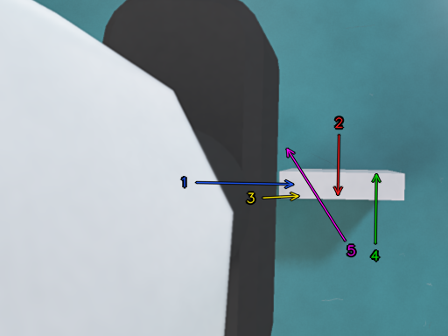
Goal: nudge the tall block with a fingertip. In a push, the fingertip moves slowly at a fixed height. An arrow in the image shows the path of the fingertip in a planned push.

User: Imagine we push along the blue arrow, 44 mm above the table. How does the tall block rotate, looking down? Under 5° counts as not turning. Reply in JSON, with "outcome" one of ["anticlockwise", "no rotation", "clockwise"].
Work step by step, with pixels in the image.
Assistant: The push goes from [196, 182] to [292, 184].
In the image, it goes mostly right.
The center of mass is at [340, 182].
The push's line passes through the center of mass.
Pushing right, through the center of mass, slides it with almost no turn.
Answer: {"outcome": "no rotation"}
